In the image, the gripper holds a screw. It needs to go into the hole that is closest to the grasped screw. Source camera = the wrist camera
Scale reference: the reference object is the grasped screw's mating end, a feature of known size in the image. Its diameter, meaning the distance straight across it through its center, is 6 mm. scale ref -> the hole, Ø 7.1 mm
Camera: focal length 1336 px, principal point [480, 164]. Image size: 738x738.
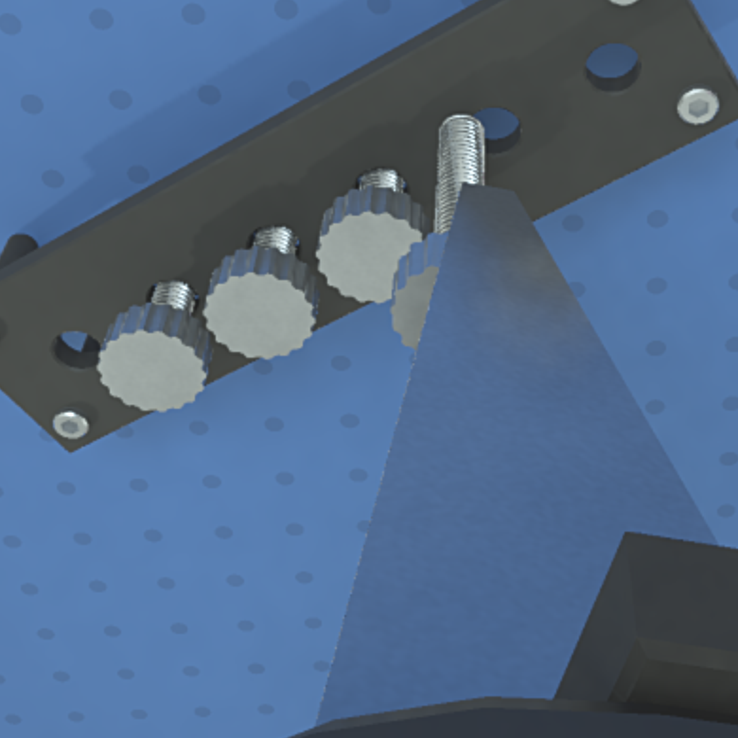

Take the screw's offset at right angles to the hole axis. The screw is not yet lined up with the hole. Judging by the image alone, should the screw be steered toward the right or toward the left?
Toward the right
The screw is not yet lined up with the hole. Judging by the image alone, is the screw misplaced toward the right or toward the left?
Toward the left
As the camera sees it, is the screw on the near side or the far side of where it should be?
the near side
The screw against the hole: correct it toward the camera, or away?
away
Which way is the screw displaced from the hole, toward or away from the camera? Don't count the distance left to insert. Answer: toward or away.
toward
